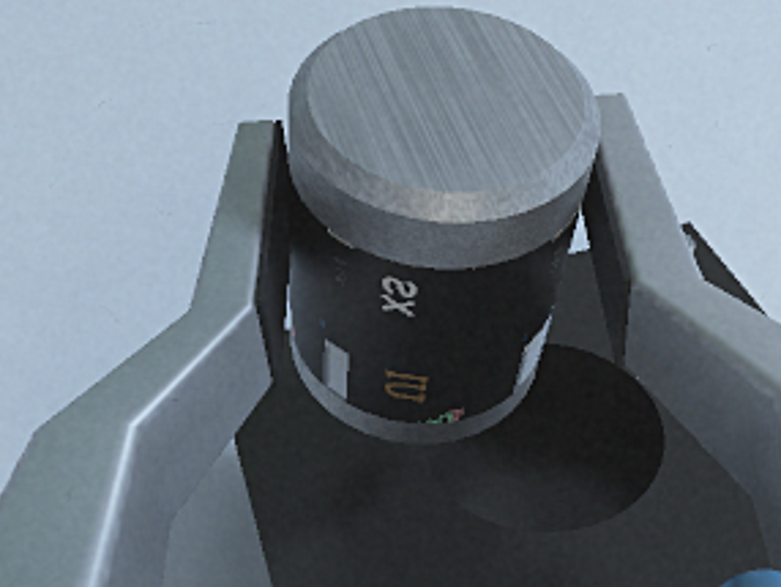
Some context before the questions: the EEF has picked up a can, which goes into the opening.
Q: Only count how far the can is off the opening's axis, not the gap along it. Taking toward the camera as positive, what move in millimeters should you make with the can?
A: 1.2 mm

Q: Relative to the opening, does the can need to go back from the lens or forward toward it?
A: Forward toward the lens, 1.2 mm.

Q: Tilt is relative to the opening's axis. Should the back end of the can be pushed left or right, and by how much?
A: Left, 8°

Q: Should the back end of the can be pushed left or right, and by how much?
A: Left, 8°

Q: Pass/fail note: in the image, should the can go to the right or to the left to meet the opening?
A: To the right

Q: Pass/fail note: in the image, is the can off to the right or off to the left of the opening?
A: Off to the left

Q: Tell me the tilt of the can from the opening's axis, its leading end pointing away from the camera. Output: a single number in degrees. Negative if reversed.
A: 8

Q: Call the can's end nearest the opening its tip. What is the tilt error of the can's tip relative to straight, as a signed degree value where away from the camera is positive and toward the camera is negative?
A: +8°
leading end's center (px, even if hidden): (413, 345)
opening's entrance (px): (539, 429)
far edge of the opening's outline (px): (532, 342)
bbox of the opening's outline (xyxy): [419, 342, 664, 531]
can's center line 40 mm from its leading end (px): (441, 120)
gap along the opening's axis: 16.3 mm
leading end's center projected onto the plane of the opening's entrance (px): (420, 425)
